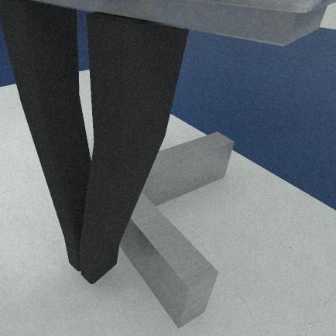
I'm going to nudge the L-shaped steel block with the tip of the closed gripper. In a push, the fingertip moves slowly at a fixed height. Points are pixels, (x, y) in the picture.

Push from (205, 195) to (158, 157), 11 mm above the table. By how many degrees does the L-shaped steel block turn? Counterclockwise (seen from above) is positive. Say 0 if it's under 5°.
36
